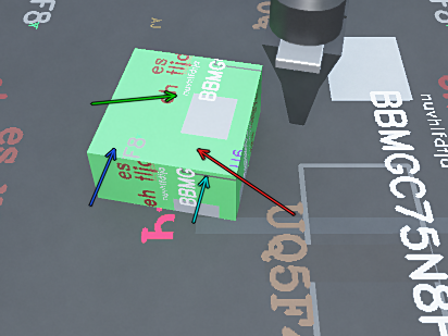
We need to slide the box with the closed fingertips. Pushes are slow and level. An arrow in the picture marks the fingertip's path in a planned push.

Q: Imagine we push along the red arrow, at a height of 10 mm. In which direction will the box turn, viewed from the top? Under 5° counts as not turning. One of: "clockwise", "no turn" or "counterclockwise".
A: no turn
